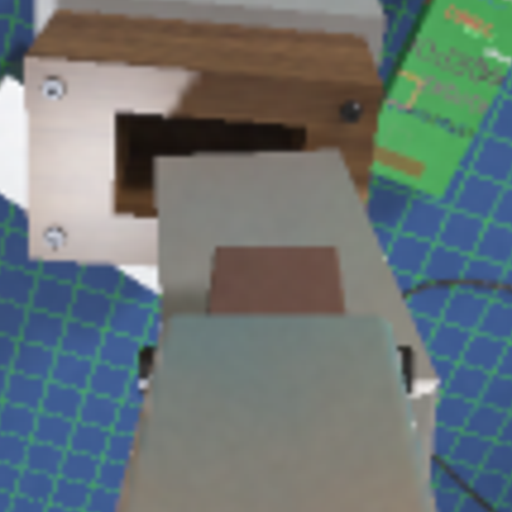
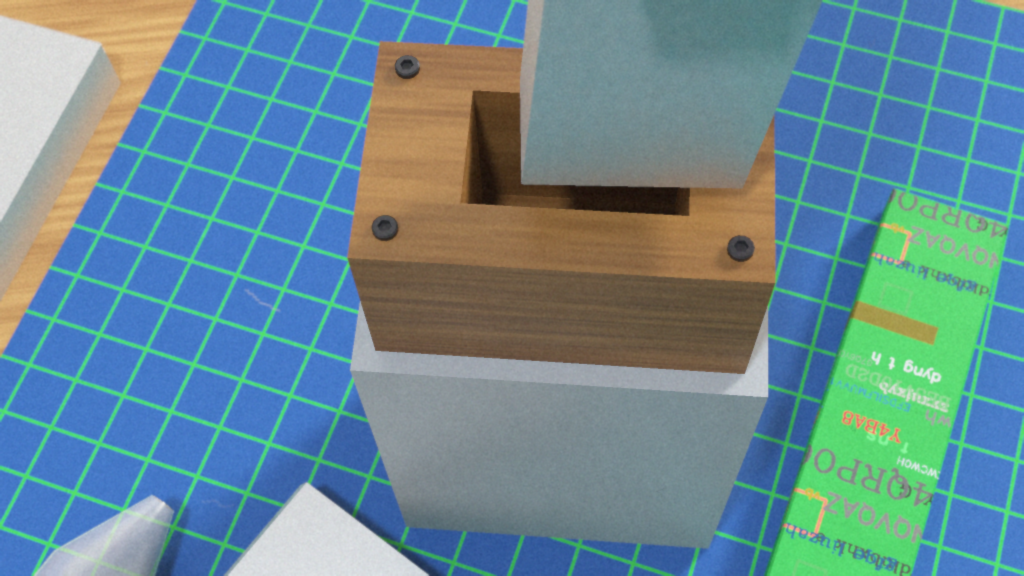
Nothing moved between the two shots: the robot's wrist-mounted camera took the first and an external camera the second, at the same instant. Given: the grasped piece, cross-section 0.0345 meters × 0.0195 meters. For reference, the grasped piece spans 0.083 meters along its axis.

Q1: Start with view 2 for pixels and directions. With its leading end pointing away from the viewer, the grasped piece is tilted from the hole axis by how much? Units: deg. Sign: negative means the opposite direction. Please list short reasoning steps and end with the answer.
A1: If it were straight, the grasped piece would be seen about 33° from end-on
It's seen about 33° from end-on
Its rear end leans 33 - 33 = 0°
Final answer: 0

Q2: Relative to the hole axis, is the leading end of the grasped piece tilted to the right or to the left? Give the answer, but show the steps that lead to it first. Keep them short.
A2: Leading end at (628, 136)
30 mm back along its center line: (657, 22)
If it were straight, that would be at (639, 20)
The difference has a component of 18.3 px to the right
At about 7.23 px/mm, that's 18.3 / 7.23 = 2.5 mm
Its rear end leans asin(2.5 / 30) = 5° that way, so its leading end points to the left
Final answer: Left

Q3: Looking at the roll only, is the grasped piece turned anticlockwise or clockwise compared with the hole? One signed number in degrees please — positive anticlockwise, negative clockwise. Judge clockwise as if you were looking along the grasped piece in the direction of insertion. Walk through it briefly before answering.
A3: Across its leading end, its midline runs from (527, 134) to (728, 138)
Matched to the hole, that would run from (528, 126) to (728, 146)
So it's rolled about 5° anticlockwise
Final answer: 5

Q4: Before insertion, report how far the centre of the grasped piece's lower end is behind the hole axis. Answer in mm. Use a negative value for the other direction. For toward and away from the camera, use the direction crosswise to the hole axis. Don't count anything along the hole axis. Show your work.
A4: View 2: leading end at (628, 136), hole at (578, 151)
View 1: leading end at (247, 198), hole at (208, 171)
Let g be the gap along the axis, d the offset away from view 2's camera, and s the offset to the right in view 2
s ≈ 8.0 mm
In view 2 it looks 2.6 mm out along the axis: 0.53 g + 0.85 d - 0.03 s = 2.6
In view 1 it looks 4.4 mm out along the axis: 0.37 g - 0.93 d - 0.02 s = 4.4
Solving: g = 8.1 mm, d = -1.7 mm
Final answer: -1.7
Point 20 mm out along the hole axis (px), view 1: (204, 212)
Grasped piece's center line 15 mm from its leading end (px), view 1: (254, 231)
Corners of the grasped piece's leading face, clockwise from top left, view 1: (161, 160), (331, 153), (329, 234), (166, 241)
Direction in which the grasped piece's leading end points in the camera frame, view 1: [-0.11, -0.50, 0.86]
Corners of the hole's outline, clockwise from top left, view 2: (472, 90), (692, 101), (689, 216), (460, 203)
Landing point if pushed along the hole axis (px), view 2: (626, 162)
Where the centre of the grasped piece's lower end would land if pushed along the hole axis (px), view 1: (247, 182)

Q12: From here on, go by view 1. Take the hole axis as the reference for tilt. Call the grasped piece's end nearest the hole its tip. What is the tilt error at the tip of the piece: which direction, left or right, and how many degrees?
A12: Left, 5°

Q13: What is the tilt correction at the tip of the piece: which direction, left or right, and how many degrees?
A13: Right, 5°
